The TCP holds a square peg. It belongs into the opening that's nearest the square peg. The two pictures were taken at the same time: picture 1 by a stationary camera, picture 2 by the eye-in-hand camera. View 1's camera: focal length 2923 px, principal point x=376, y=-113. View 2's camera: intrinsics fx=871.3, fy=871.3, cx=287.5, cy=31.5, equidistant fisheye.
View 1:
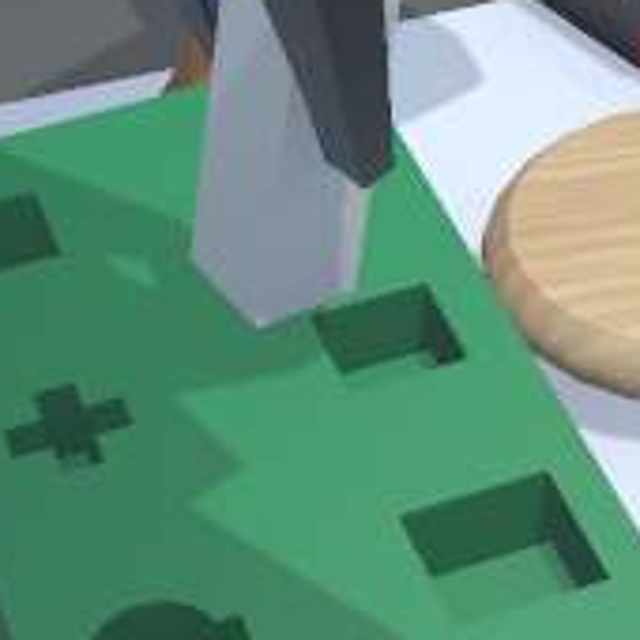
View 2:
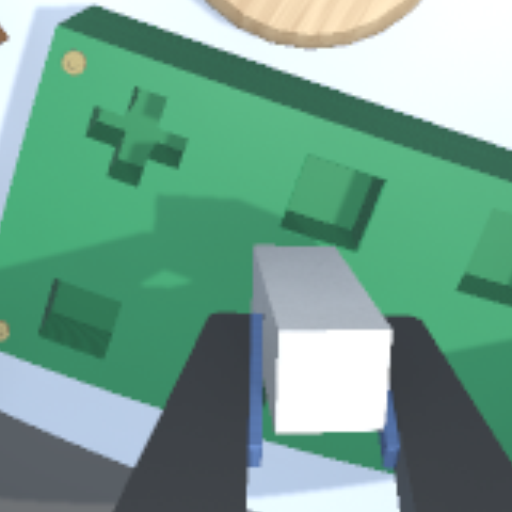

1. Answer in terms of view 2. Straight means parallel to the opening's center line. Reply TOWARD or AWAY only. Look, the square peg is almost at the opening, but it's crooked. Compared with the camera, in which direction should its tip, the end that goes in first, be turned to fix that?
TOWARD
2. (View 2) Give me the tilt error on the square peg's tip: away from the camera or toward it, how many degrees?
Away from the camera, 9°
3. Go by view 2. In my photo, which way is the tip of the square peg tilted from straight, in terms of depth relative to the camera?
Away from the camera
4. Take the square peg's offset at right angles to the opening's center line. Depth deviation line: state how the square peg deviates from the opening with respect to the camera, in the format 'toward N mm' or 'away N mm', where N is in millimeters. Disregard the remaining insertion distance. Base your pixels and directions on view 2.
away 11 mm
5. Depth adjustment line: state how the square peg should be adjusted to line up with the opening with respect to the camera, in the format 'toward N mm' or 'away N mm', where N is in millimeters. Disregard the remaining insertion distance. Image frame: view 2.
toward 11 mm
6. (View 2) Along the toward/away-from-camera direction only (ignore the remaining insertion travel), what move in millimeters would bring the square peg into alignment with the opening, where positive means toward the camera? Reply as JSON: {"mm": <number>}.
{"mm": 11}
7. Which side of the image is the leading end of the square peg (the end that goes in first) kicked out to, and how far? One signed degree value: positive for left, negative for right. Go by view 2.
7°
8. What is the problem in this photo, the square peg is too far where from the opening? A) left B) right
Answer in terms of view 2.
A
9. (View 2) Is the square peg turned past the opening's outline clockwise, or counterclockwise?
counterclockwise
